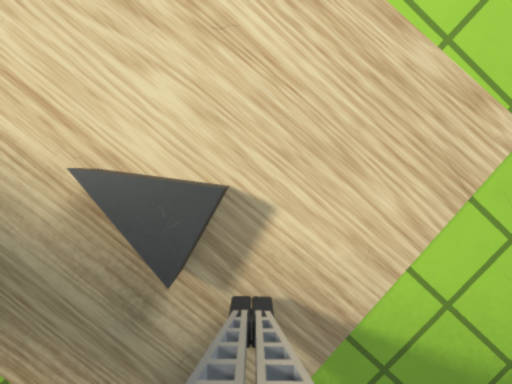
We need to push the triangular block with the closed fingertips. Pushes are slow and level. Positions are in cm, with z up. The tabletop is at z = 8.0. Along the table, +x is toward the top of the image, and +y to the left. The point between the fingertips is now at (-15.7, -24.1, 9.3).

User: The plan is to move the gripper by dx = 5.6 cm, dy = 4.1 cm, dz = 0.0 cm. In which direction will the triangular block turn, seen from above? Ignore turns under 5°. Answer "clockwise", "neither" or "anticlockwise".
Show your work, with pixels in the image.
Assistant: The push goes from (251, 308) to (173, 204).
In the image, it goes mostly up.
The center of mass is at (162, 211).
The push's line passes right of the center of mass.
Pushing up, right of the center of mass, turns it counterclockwise.
Answer: anticlockwise

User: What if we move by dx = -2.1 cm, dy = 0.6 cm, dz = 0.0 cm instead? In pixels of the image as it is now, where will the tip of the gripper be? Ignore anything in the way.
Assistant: (240, 346)
